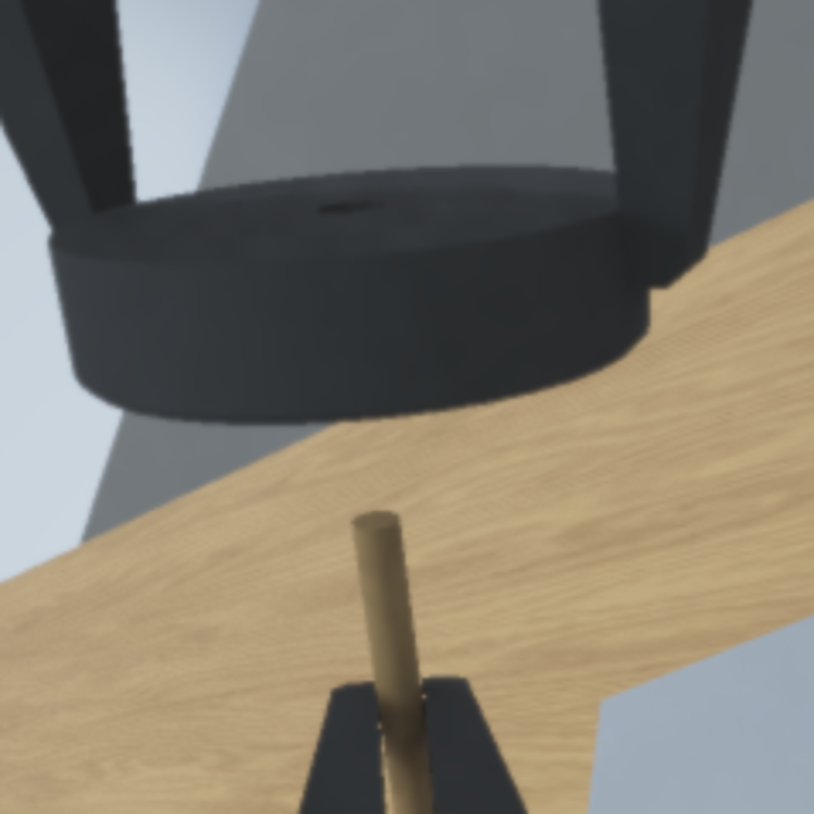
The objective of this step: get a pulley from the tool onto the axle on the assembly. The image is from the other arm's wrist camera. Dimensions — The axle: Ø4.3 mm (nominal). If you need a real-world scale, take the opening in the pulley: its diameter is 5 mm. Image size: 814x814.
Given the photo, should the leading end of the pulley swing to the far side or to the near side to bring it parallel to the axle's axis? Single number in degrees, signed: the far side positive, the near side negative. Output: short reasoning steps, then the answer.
Leading end at [364, 349]
10 mm back along its center line: [349, 202]
If it were straight, that would be at [344, 204]
The difference has a component of 1.4 px to the far side
At about 2.76 px/mm, that's 1.4 / 2.76 = 0.5 mm
Its back end leans asin(0.5 / 10) = 3° that way, so its leading end points to the near side
Answer: 3

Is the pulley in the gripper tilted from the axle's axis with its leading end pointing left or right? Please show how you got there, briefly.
Leading end at [364, 349]
10 mm back along its center line: [349, 202]
If it were straight, that would be at [344, 204]
The difference has a component of 4.7 px right
At about 14.39 px/mm, that's 4.7 / 14.39 = 0.3 mm
Its back end leans asin(0.3 / 10) = 2° that way, so its leading end points left
Answer: Left

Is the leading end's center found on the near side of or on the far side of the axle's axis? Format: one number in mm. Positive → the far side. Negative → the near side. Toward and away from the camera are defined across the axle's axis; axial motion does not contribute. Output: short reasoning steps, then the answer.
Leading end at [364, 349], axle at [375, 520]
Gap along the axis ≈ 17.9 mm
Pushed straight on, it lands at [394, 576]
Its miss has a component of 57.8 px to the near side
Scale that way ≈ 4.64 px/mm
Offset = 57.8 / 4.64 = 12.5 mm
Answer: -12.5

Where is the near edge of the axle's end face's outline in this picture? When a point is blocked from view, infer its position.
[376, 529]

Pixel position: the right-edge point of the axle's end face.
[399, 517]

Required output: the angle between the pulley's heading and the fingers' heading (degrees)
4°

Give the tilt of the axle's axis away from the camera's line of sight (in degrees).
69°
